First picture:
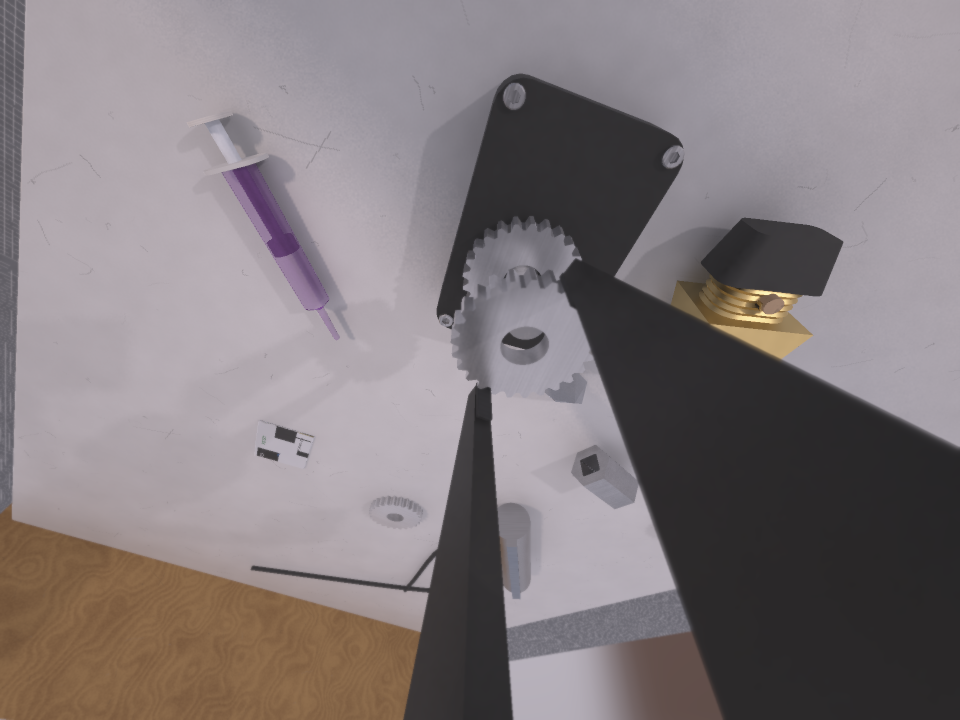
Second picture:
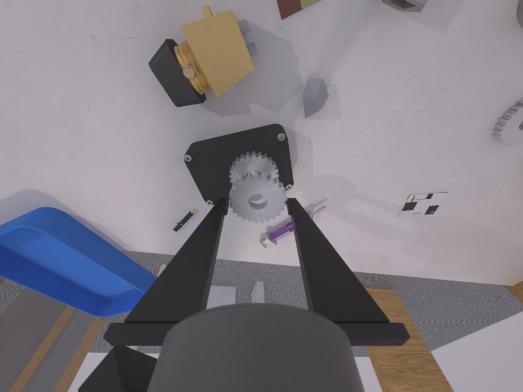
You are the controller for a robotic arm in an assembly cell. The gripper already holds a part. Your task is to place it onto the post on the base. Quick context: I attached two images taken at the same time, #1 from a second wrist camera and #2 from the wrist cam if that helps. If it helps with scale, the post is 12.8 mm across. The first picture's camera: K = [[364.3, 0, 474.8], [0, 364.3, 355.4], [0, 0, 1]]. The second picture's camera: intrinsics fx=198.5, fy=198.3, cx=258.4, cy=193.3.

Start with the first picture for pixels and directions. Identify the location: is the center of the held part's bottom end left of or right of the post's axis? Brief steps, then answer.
Leading end at (522, 332), post at (526, 324)
Gap along the axis ≈ 1.4 mm
Pushed straight on, it lands at (521, 329)
Its miss has a component of 4.9 px left
Scale that way ≈ 2.98 px/mm
Offset = 4.9 / 2.98 = 1.6 mm
So: Left
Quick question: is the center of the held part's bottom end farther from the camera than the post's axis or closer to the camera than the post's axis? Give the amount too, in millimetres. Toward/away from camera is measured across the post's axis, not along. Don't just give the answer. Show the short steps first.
The first picture: leading end at (522, 332), post at (526, 324)
The second picture: leading end at (257, 196), post at (254, 195)
Let g be the gap along the axis, d the offset away from the first picture's camera, and s the offset to the right in the first picture
s ≈ -1.6 mm
In the first picture it looks 2.4 mm out along the axis: 0.59 g + 0.81 d + 0.01 s = 2.4
In the second picture it looks 1.0 mm out along the axis: 0.61 g - 0.48 d - 0.63 s = 1.0
Solving: g = 1.5 mm, d = 1.9 mm
So: Farther, 1.9 mm
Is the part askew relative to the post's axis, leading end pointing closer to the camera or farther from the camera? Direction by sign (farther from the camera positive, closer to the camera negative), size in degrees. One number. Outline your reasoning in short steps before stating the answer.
Leading end at (522, 332)
10 mm back along its center line: (525, 350)
If it were straight, that would be at (523, 351)
The difference has a component of 0.2 px closer to the camera
At about 2.42 px/mm, that's 0.2 / 2.42 = 0.1 mm
Its tail end leans asin(0.1 / 10) = 1° that way, so its leading end points farther from the camera
So: 1
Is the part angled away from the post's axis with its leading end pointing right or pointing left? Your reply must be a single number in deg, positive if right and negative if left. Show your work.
Leading end at (522, 332)
10 mm back along its center line: (525, 350)
If it were straight, that would be at (523, 351)
The difference has a component of 1.7 px right
At about 3.19 px/mm, that's 1.7 / 3.19 = 0.5 mm
Its tail end leans asin(0.5 / 10) = 3° that way, so its leading end points left
So: -3
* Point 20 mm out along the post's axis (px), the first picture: (530, 364)
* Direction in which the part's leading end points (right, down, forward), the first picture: [0.00, -0.64, 0.77]
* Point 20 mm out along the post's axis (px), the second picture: (255, 211)
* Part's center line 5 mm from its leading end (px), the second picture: (257, 199)
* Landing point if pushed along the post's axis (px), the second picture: (257, 195)
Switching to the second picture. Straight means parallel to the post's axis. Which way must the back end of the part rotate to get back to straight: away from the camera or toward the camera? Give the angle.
Away from the camera, 2°
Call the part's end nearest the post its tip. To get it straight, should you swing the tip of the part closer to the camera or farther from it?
closer
